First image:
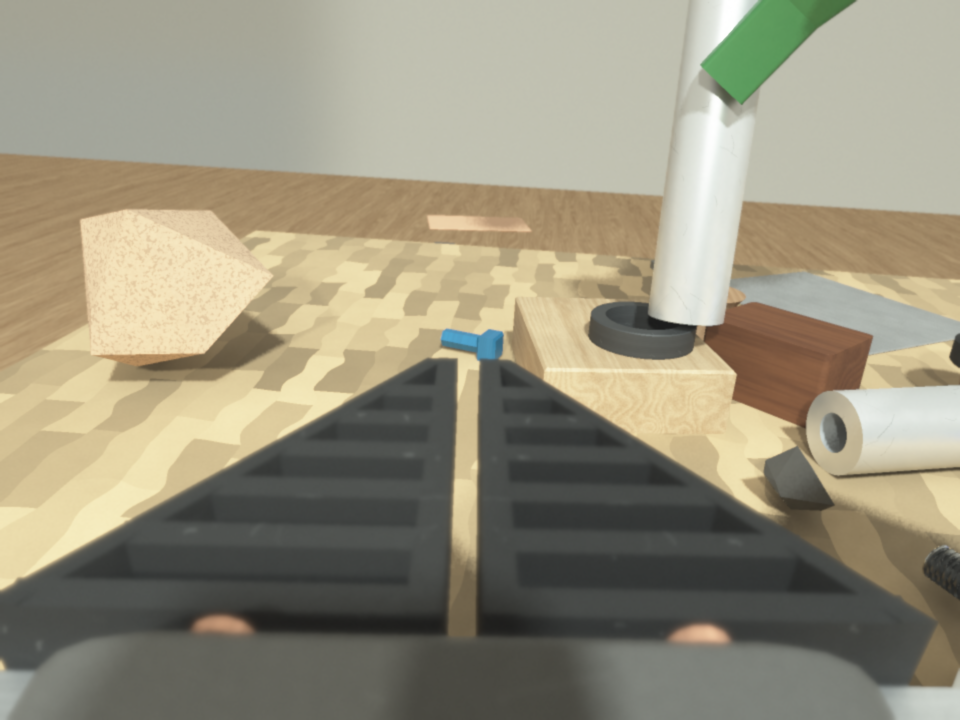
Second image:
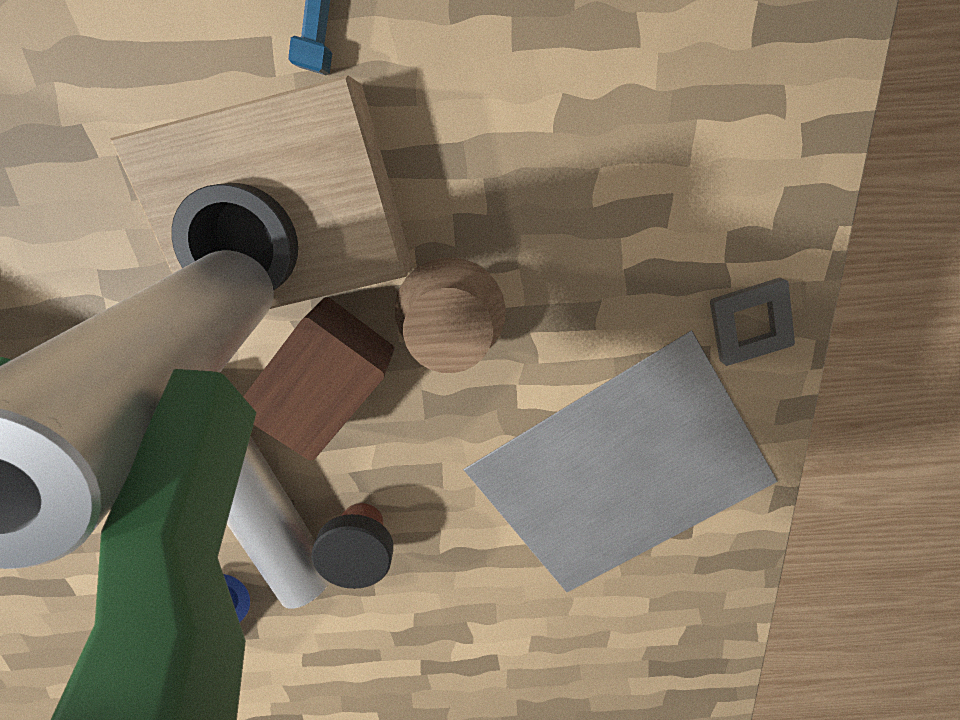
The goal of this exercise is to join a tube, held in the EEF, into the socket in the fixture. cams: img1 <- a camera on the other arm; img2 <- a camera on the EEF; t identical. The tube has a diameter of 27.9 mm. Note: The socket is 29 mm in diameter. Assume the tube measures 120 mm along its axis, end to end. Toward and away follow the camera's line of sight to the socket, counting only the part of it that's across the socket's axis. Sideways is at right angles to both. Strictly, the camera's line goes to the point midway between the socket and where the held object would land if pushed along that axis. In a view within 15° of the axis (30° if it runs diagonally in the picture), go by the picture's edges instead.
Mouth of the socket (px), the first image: (643, 317)
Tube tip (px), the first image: (685, 317)
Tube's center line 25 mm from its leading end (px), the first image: (694, 251)
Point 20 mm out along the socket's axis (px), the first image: (650, 266)
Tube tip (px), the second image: (232, 290)
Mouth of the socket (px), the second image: (230, 245)
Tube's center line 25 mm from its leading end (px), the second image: (208, 309)
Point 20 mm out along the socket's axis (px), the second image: (203, 256)
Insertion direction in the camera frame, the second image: [-0.02, -0.37, 0.93]
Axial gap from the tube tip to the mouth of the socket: 2 mm
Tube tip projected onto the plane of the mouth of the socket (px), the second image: (234, 288)
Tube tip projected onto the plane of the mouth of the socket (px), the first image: (684, 322)
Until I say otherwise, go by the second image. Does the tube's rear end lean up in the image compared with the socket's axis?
No
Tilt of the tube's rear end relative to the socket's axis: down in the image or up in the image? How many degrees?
3° down
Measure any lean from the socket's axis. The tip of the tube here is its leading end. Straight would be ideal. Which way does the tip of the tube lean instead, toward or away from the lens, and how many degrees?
Away from the lens, 7°
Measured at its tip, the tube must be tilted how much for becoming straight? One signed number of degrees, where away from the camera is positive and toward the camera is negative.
-7°
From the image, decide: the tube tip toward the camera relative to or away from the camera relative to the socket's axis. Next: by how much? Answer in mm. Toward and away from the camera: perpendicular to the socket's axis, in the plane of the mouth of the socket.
8 mm away
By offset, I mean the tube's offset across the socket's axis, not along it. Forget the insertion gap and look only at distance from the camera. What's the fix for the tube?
Move it toward the camera.
